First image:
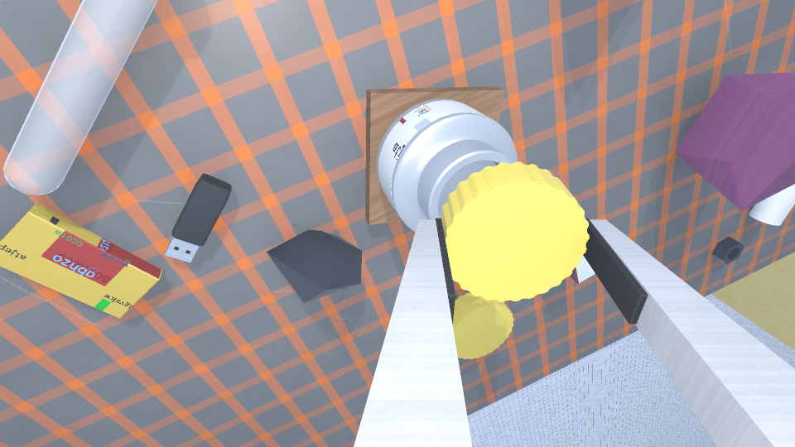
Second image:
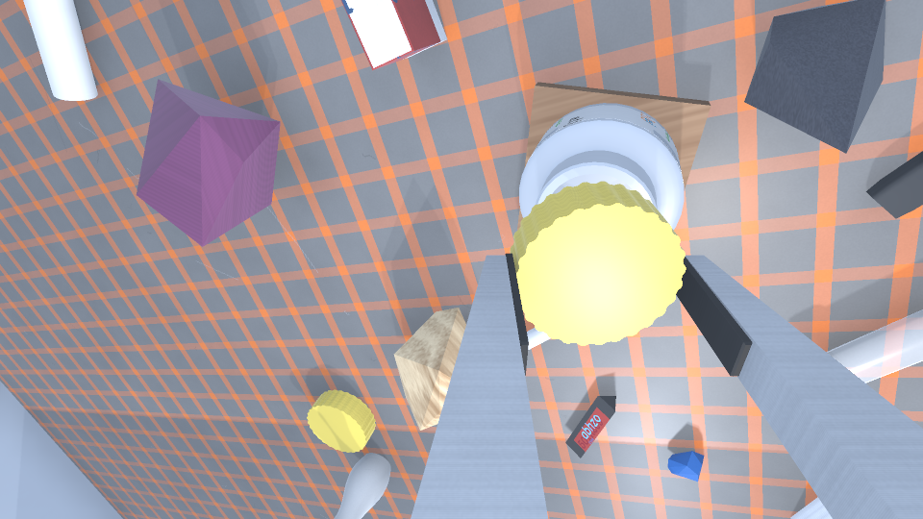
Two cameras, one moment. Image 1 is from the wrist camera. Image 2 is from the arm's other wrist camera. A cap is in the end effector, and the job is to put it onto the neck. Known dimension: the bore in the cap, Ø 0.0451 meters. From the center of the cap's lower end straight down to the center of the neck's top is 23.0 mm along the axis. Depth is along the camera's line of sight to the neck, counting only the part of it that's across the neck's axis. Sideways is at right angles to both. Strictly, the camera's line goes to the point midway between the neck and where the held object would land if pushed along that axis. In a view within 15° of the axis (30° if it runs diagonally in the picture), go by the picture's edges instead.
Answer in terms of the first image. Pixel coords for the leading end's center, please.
(504, 223)
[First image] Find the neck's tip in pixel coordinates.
(476, 199)
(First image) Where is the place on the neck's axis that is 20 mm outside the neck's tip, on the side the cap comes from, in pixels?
(500, 222)
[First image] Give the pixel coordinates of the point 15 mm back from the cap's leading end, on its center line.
(514, 245)
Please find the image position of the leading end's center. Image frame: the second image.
(586, 253)
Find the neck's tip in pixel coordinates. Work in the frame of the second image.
(593, 220)
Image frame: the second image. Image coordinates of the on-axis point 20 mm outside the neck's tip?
(587, 246)
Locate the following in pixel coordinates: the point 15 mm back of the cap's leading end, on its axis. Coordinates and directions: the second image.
(598, 279)
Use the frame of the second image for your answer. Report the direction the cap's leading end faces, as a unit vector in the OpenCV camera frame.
[0.00, -0.51, 0.86]
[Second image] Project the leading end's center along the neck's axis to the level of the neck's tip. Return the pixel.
(592, 223)
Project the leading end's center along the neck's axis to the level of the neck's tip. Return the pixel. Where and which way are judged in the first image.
(476, 197)
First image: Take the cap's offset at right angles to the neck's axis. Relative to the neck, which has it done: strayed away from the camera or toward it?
toward
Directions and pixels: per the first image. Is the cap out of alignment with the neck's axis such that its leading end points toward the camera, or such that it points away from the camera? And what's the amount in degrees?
Away, 13°
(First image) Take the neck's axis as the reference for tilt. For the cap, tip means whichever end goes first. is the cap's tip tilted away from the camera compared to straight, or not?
yes
